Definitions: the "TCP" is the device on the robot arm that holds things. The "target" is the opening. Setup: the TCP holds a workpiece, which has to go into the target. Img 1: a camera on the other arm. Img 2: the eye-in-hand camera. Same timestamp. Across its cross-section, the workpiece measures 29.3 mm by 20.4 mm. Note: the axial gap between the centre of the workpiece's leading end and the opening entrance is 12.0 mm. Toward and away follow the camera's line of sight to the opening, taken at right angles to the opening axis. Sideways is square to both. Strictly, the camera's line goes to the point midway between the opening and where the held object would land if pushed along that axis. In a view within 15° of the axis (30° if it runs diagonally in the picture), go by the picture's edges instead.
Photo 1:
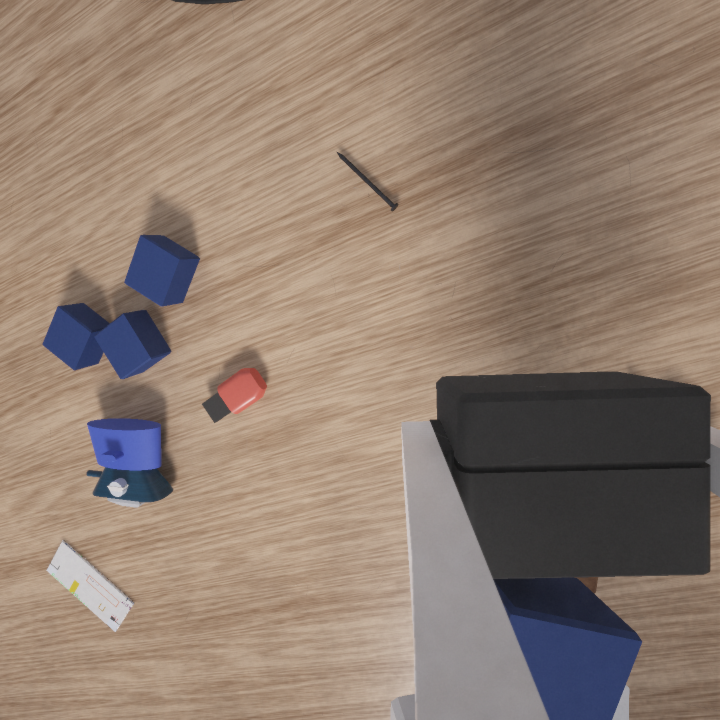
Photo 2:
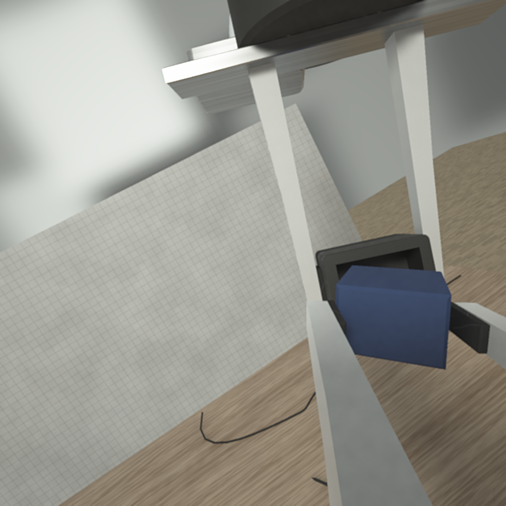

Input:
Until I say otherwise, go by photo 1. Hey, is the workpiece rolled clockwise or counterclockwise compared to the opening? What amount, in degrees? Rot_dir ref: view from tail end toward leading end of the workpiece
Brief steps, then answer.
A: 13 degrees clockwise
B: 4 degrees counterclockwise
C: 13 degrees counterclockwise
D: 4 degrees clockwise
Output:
Across its leading end, its midline runs from [492, 577] to [604, 603]
Matched to the opening, that would run from [486, 569] to [613, 612]
So it's rolled about 13° clockwise
Answer: A

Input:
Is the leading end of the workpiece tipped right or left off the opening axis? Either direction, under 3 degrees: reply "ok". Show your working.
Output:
Leading end at [550, 591]
10 mm back along its center line: [533, 635]
If it were straight, that would be at [550, 638]
The difference has a component of 17.4 px left
At about 5.24 px/mm, that's 17.4 / 5.24 = 3.3 mm
Its tail end leans asin(3.3 / 10) = 19° that way, so its leading end points right
Answer: right

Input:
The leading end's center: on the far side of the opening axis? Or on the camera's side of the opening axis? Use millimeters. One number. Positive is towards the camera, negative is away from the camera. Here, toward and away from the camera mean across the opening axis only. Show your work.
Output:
Photo 1: leading end at [550, 591], opening at [553, 537]
Photo 2: leading end at [393, 295], opening at [383, 285]
Let g be the gap along the axis, d the offset away from photo 1's camera, and s the offset to the right in photo 1
s ≈ -0.8 mm
In photo 1 it looks 10.5 mm out along the axis: 0.93 g - 0.38 d = 10.5
In photo 2 it looks 4.6 mm out along the axis: 0.32 g + 0.81 d + 0.48 s = 4.6
Solving: g = 11.9 mm, d = 1.5 mm
Answer: -1.5

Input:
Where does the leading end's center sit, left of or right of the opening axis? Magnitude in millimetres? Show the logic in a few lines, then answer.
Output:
Leading end at [550, 591], opening at [553, 537]
Gap along the axis ≈ 12.0 mm
Pushed straight in, it lands at [549, 533]
Its miss has a component of 4.4 px left
Scale that way ≈ 5.32 px/mm
Offset = 4.4 / 5.32 = 0.8 mm
Answer: 0.8 mm left
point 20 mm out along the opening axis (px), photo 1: [555, 634]
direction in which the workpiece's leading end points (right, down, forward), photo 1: [0.32, -0.95, -0.06]
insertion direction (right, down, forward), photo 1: [-0.03, -1.00, -0.05]
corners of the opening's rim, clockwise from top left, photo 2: [335, 264], [419, 246], [431, 306], [348, 323]
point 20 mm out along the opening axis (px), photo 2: [401, 295]
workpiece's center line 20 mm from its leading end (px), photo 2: [390, 311]
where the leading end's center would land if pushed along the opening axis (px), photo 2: [383, 289]

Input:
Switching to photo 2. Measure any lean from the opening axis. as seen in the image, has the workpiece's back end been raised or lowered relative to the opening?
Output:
it's been lowered.

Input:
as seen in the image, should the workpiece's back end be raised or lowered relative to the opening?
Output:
it should be raised.
